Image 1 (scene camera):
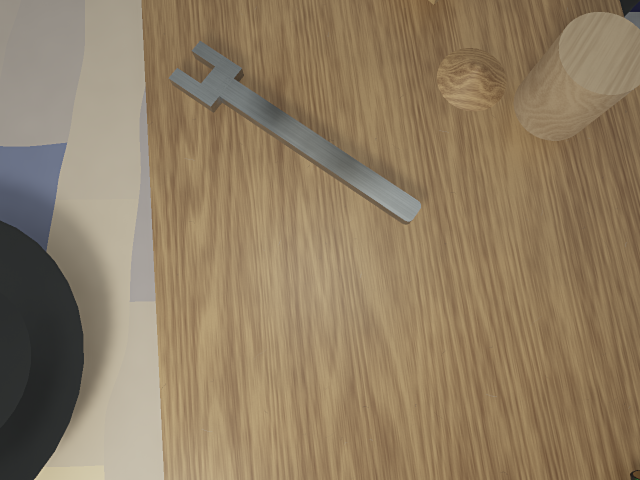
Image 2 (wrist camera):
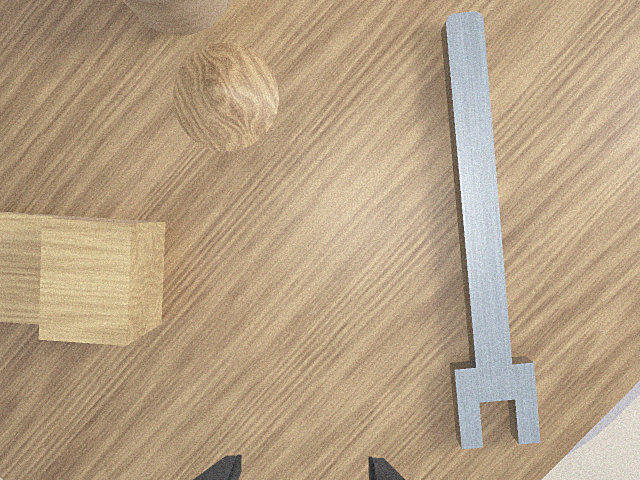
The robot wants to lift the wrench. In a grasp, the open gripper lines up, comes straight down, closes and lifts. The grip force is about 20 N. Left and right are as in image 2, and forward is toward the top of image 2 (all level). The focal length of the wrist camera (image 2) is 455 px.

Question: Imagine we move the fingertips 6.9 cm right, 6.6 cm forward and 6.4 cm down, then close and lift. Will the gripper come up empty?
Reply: No.
